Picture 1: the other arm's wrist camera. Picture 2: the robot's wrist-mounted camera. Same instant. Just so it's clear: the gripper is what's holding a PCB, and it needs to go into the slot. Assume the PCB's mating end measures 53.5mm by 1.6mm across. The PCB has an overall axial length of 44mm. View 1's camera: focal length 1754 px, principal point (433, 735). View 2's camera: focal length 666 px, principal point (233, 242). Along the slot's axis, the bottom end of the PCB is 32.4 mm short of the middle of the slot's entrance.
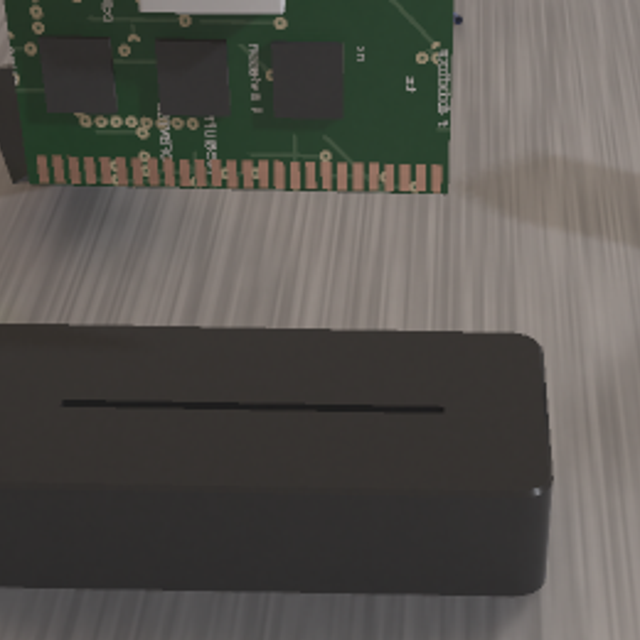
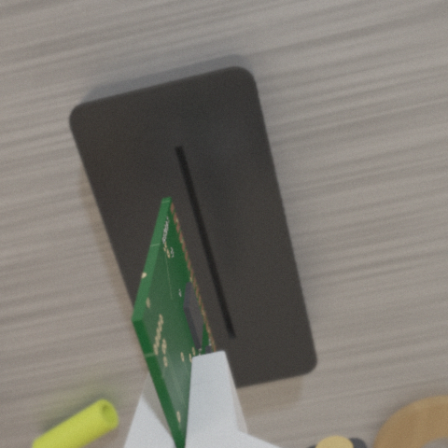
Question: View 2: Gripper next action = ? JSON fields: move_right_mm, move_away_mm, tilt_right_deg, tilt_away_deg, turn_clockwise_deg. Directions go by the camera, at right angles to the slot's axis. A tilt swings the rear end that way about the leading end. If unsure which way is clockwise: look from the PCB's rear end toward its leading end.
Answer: {"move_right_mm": 0.0, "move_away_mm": -0.1, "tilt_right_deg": 0, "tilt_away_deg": 0, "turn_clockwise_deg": 0}
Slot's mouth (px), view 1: (253, 406)
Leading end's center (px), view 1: (239, 187)
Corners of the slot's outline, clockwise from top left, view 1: (65, 399), (441, 406), (441, 413), (63, 406)
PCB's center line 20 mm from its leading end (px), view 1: (231, 29)
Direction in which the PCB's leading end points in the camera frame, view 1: [-0.02, 0.75, 0.67]
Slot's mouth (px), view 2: (207, 249)
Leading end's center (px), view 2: (202, 317)
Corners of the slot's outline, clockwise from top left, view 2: (174, 149), (182, 147), (235, 336), (228, 338)
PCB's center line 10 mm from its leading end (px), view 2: (200, 344)
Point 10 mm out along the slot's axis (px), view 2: (206, 267)
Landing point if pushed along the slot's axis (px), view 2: (207, 249)
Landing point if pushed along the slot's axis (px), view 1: (252, 406)
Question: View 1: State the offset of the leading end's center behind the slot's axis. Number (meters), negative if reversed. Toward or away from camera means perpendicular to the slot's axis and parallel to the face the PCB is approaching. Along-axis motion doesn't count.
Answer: 0.000
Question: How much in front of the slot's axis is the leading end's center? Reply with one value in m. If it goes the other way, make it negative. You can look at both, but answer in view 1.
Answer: 0.000
